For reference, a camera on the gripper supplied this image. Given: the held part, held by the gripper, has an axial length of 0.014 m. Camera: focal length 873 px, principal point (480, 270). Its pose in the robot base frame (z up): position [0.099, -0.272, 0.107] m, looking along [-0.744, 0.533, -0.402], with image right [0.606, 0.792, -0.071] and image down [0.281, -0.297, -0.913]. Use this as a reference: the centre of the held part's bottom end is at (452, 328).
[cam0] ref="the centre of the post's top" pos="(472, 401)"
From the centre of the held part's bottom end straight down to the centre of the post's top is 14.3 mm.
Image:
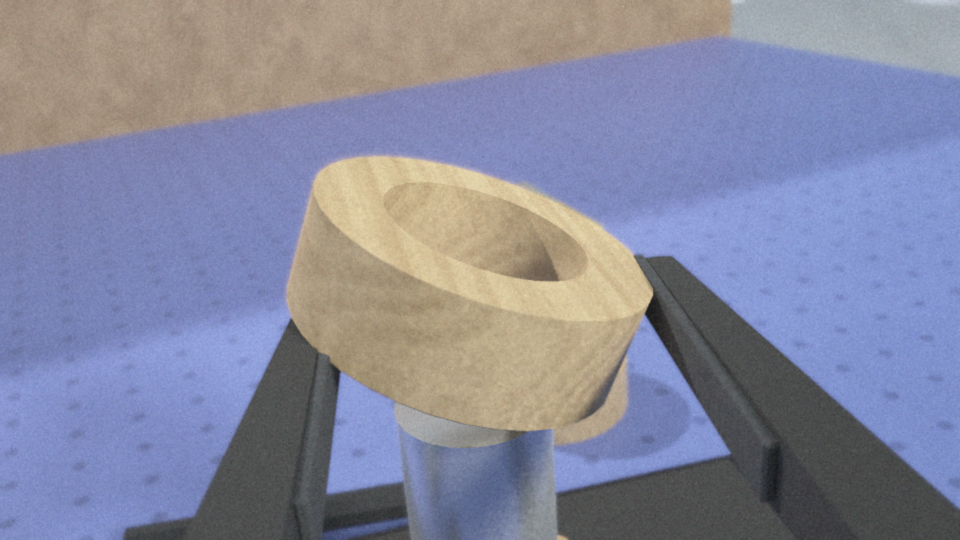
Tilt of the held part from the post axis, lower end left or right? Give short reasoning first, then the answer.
Lower end at (452, 328)
10 mm back along its center line: (476, 259)
If it were straight, that would be at (445, 256)
The difference has a component of 30.2 px right
At about 8.1 px/mm, that's 30.2 / 8.1 = 3.7 mm
Its rear end leans asin(3.7 / 10) = 22° that way, so its lower end points left
Final answer: Left

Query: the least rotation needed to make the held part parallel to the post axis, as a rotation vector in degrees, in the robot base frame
[17, -13, 0]

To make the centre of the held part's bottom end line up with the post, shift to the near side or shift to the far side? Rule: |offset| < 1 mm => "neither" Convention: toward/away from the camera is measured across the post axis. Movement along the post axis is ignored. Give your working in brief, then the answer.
Lower end at (452, 328), post at (472, 401)
Gap along the axis ≈ 14.3 mm
Pushed straight on, it lands at (461, 422)
Its miss has a component of 19.9 px to the near side
Scale that way ≈ 4.0 px/mm
Offset = 19.9 / 4.0 = 5.0 mm
Final answer: Far side

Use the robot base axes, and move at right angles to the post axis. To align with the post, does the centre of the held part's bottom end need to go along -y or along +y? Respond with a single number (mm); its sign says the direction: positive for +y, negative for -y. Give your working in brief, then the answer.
Move right ≈ 1.8 mm, along [0.56, 0.83, 0.00]
Move to the far side ≈ 5.0 mm, along [-0.83, 0.56, 0.00]
y: 1.8 × 0.83 + 5.0 × 0.56 = 4.3 mm
Final answer: 4.3

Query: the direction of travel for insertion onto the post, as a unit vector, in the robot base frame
[0.00, 0.00, -1.00]
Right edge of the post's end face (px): (550, 394)
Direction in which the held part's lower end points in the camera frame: [-0.31, 0.87, 0.38]
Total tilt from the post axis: 22 deg
